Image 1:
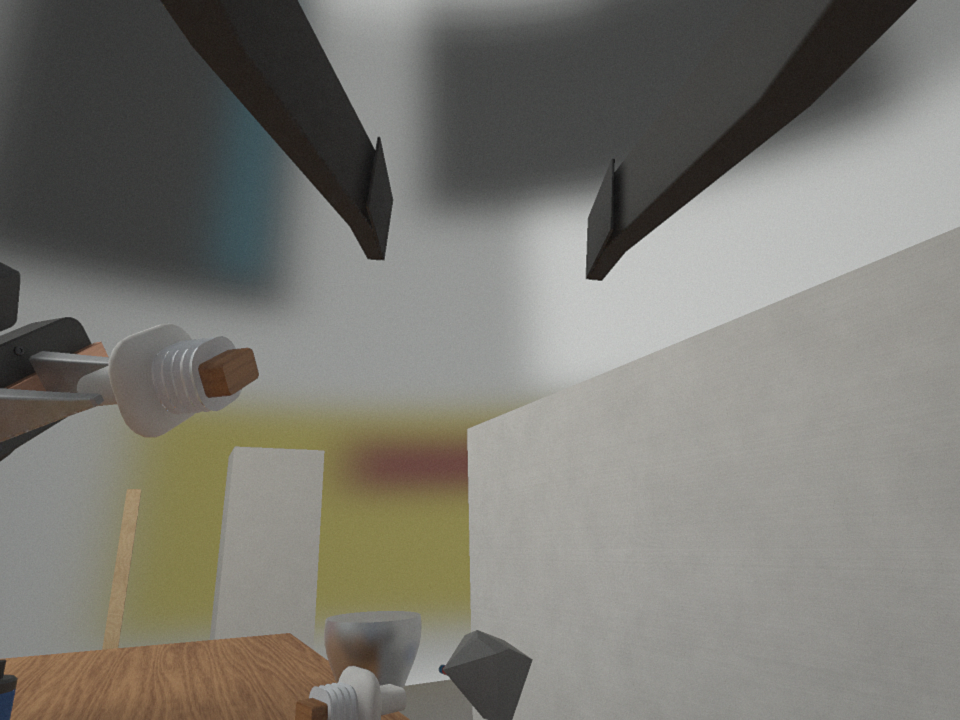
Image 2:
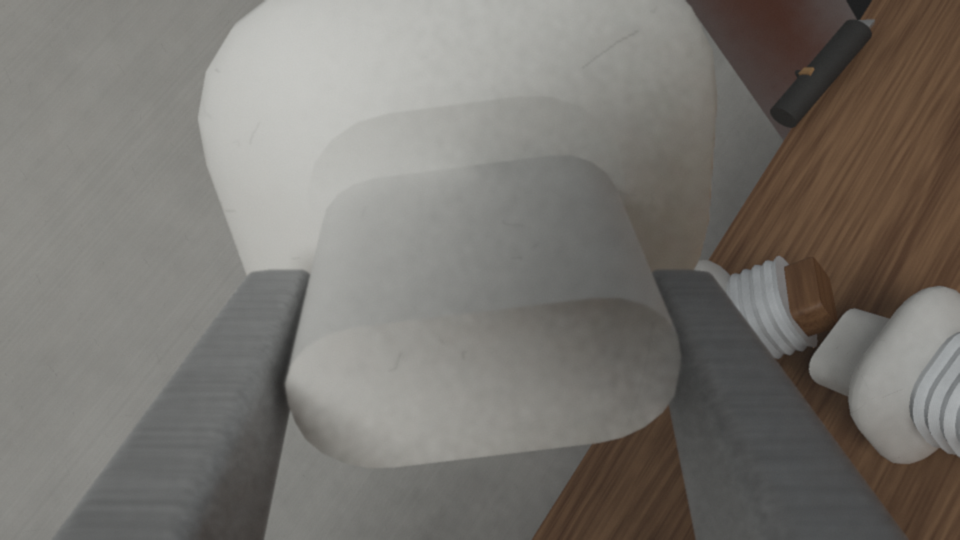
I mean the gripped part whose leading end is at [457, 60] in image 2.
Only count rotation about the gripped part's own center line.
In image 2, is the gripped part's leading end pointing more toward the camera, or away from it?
Away
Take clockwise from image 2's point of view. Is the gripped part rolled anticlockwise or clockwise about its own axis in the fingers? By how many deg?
Anticlockwise, 7°
